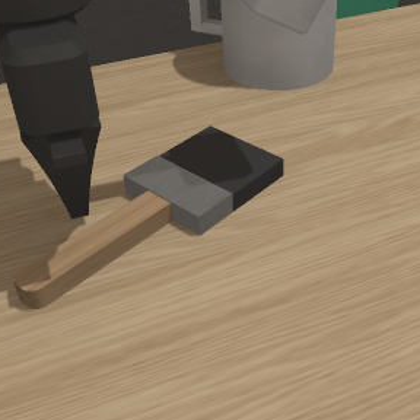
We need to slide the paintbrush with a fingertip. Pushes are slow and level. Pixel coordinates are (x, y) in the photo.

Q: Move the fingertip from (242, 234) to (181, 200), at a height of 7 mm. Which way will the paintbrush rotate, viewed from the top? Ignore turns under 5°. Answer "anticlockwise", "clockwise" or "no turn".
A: no turn

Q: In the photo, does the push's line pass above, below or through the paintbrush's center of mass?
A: Through it

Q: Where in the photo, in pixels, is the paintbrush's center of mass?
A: (172, 197)

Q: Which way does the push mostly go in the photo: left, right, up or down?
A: left
